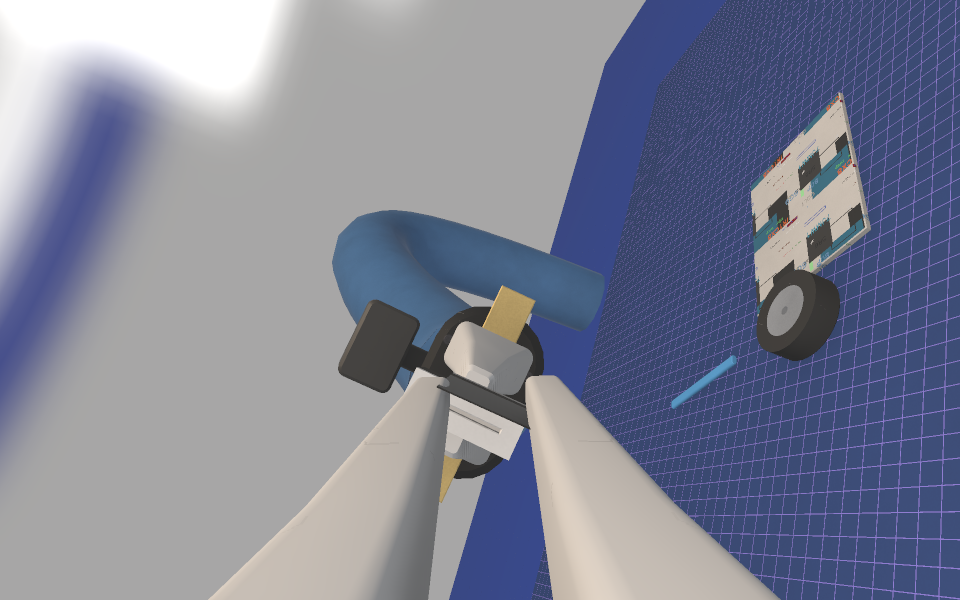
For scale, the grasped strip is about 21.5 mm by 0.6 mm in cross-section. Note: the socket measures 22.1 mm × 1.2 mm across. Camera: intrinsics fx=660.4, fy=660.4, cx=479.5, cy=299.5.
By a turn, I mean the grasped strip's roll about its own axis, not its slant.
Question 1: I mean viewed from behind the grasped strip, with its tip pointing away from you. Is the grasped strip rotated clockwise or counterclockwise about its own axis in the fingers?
Clockwise
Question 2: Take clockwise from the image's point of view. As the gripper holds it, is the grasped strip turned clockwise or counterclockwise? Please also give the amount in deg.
25° clockwise
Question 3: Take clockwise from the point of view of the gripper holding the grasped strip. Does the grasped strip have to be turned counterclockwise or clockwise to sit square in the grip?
Counterclockwise
